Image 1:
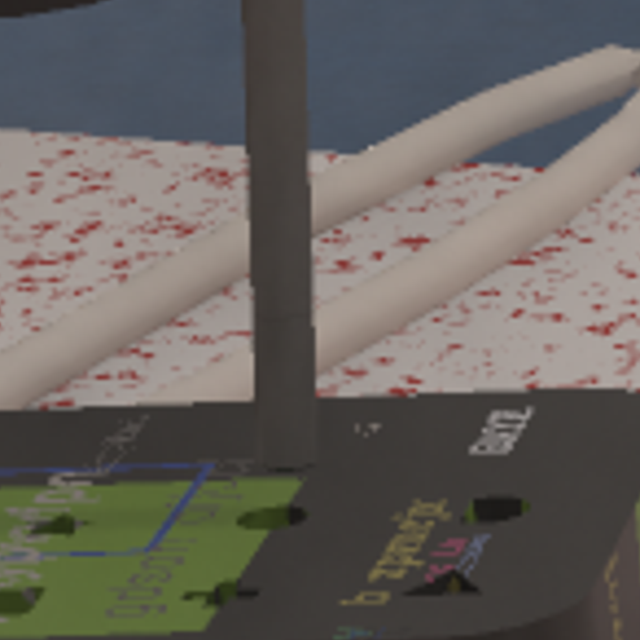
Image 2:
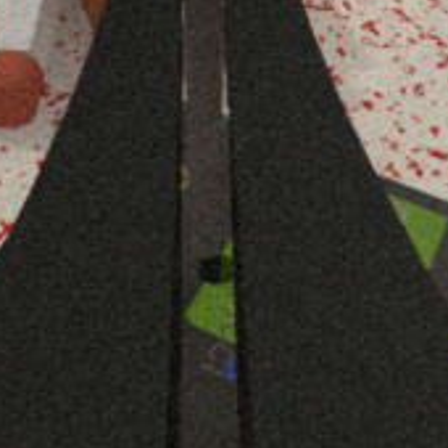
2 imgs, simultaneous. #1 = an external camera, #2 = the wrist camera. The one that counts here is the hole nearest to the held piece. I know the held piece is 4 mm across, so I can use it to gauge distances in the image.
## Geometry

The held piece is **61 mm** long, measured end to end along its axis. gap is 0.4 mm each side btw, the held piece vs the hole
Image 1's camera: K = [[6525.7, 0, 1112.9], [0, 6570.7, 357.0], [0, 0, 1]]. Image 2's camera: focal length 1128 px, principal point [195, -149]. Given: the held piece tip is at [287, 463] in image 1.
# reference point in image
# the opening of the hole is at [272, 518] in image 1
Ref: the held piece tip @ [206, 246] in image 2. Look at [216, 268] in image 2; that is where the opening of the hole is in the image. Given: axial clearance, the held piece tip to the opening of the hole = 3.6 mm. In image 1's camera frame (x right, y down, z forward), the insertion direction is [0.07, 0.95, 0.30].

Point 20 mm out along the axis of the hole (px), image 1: [238, 225]
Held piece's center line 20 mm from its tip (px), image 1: [278, 169]
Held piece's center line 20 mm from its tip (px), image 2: [204, 114]
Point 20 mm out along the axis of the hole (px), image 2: [228, 144]
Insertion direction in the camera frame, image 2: [-0.06, 0.87, 0.49]
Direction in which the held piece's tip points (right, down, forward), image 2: [0.02, 0.89, 0.46]
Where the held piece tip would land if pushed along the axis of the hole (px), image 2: [205, 267]
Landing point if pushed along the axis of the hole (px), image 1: [293, 514]

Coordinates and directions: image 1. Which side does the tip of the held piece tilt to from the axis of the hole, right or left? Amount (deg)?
4° left

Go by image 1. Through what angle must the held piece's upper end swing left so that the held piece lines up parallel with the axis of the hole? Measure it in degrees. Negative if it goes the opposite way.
4

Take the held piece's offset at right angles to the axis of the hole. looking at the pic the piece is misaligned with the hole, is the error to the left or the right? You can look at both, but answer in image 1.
to the right

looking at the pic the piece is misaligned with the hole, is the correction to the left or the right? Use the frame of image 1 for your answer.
to the left

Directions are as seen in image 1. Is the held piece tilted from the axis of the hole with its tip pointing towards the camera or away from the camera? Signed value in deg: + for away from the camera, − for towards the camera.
1

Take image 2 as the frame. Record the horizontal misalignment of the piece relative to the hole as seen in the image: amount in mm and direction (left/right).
1.4 mm left
